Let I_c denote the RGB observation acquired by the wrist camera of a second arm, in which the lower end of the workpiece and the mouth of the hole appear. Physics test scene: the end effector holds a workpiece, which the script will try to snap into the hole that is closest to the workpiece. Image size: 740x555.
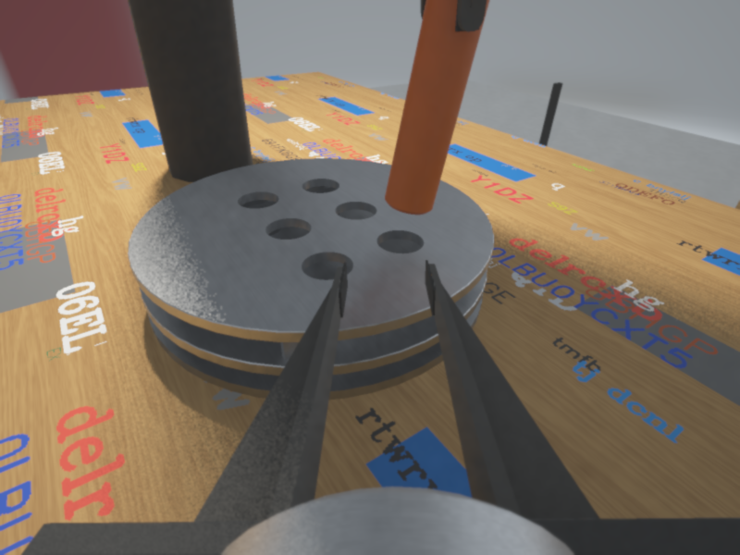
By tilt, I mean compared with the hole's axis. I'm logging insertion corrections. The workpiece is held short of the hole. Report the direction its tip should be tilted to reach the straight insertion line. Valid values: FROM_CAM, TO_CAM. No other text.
FROM_CAM

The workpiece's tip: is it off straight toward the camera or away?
Toward, by 5°.

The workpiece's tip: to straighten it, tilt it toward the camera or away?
Away, by 5°.

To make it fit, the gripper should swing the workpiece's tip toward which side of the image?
Right

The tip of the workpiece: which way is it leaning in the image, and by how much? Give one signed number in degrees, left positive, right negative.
9°

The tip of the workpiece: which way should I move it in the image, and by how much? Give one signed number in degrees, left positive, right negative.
-9°

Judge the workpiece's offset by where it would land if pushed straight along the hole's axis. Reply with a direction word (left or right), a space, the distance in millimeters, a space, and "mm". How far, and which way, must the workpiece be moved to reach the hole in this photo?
left 2.5 mm

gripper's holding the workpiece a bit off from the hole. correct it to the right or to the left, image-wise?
to the left

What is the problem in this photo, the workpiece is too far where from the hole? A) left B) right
B
